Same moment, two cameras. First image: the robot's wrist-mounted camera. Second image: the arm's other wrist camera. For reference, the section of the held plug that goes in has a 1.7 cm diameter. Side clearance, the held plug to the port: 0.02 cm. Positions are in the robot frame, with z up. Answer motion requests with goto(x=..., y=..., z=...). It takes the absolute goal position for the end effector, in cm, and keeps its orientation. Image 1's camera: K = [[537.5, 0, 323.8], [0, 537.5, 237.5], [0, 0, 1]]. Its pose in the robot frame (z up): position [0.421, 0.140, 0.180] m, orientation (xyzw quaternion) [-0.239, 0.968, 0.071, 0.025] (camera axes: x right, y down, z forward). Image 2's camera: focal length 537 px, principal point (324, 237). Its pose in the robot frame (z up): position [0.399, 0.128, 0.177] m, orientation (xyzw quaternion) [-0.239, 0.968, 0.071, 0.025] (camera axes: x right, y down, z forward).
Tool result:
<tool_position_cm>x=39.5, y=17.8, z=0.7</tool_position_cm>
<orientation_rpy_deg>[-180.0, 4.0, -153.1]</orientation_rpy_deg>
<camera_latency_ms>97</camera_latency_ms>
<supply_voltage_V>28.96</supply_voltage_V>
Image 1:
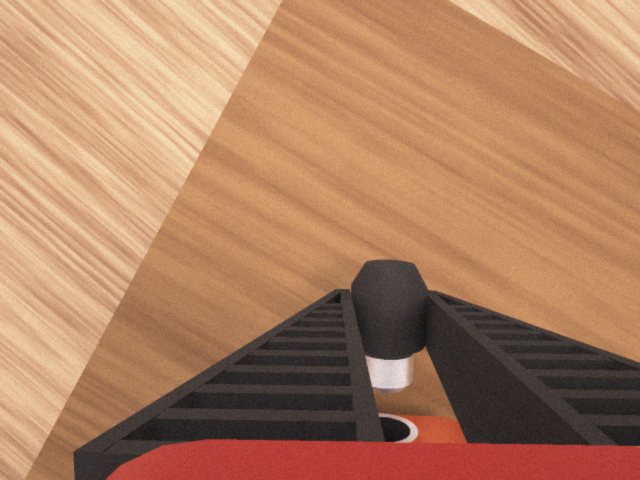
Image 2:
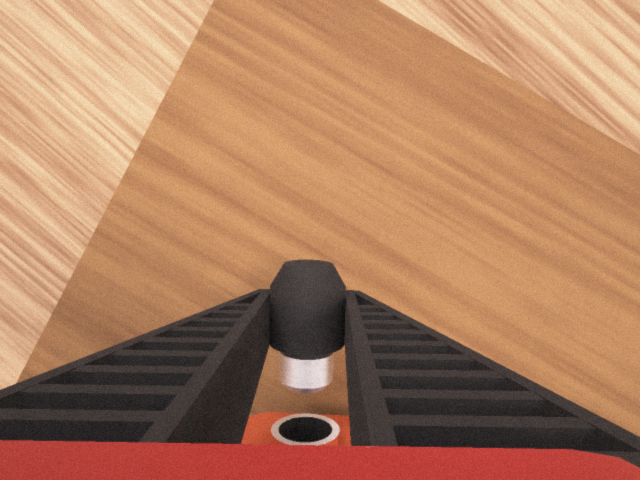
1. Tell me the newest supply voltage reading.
28.96 V
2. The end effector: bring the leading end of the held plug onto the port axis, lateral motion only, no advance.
goto(x=39.5, y=17.8, z=0.7)
